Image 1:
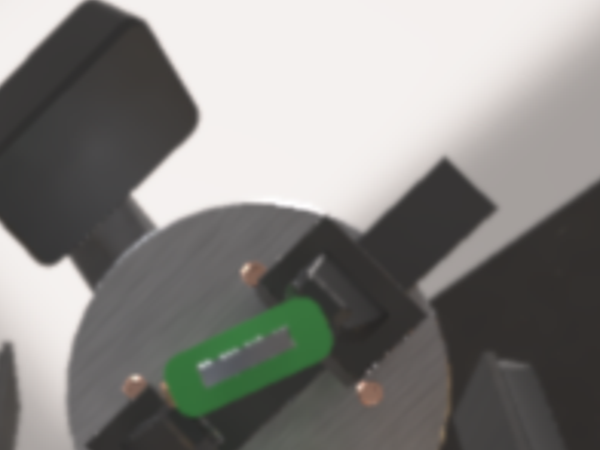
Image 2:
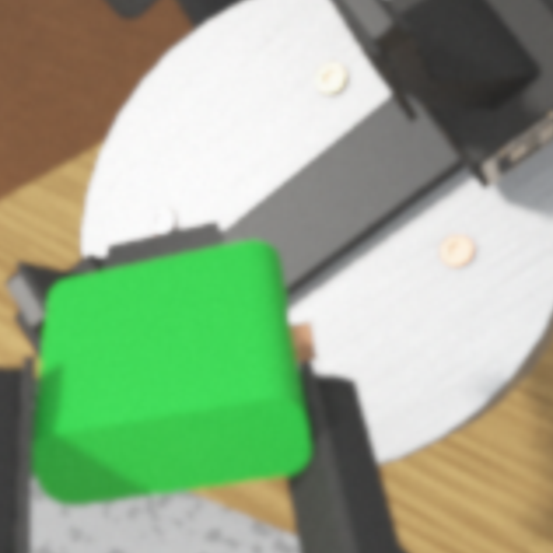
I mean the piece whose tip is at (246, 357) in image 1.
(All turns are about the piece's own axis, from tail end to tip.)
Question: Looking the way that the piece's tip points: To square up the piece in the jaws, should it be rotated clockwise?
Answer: Yes
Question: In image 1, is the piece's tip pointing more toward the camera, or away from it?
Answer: Toward
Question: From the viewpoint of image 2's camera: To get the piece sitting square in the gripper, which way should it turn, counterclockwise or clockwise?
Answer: Clockwise
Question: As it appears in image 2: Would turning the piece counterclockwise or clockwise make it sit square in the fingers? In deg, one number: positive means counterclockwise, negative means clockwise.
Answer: -19
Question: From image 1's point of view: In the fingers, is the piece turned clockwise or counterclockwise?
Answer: Clockwise
